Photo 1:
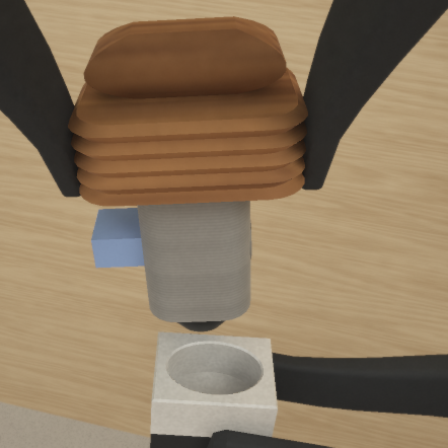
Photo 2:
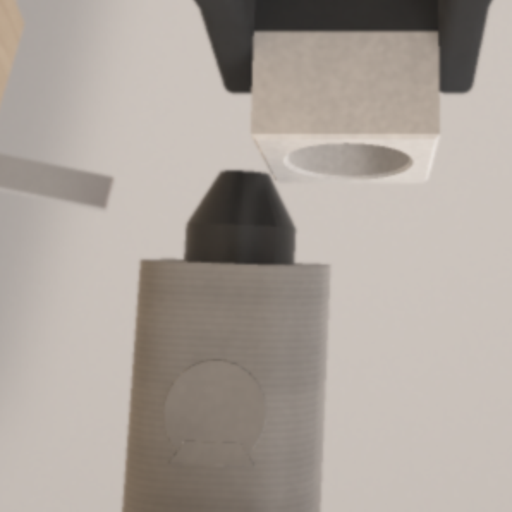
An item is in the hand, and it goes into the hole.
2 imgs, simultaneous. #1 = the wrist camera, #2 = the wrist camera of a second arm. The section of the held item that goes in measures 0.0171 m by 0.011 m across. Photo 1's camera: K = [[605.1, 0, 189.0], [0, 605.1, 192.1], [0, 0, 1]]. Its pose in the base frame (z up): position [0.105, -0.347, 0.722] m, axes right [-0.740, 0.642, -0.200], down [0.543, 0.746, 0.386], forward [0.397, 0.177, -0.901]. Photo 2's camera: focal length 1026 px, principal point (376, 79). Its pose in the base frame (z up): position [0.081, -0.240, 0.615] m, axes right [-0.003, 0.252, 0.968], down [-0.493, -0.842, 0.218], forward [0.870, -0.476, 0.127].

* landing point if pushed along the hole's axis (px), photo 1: (201, 324)
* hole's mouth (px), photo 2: (348, 163)
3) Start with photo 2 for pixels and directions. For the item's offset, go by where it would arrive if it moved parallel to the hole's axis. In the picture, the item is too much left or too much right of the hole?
Too much left
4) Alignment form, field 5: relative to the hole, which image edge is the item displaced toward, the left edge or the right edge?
Left edge
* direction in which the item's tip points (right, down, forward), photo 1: [0.06, 0.85, 0.53]
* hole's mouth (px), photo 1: (214, 366)
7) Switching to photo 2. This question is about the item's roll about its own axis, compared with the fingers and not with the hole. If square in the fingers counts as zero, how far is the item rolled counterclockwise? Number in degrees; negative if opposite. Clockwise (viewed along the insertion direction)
0.0
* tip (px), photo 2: (245, 173)
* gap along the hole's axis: 0.5 mm
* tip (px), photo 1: (201, 323)
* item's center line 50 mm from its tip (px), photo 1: (187, 101)
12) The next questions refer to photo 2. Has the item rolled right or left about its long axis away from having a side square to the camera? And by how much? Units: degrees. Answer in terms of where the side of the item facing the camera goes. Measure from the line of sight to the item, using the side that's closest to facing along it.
left, 8.7 deg
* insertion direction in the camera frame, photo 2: [0.00, -0.96, 0.27]
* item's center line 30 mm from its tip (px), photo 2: (227, 477)
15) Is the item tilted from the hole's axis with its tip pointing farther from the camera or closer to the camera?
closer
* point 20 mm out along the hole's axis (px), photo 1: (223, 291)
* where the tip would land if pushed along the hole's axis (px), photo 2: (245, 168)
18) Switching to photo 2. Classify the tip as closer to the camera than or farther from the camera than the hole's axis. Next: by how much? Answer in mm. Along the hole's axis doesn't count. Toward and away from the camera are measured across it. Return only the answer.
farther, 3.5 mm
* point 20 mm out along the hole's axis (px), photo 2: (347, 368)
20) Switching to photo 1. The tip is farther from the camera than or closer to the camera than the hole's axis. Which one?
farther
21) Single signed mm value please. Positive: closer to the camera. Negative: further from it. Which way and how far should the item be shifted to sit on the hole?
10.5
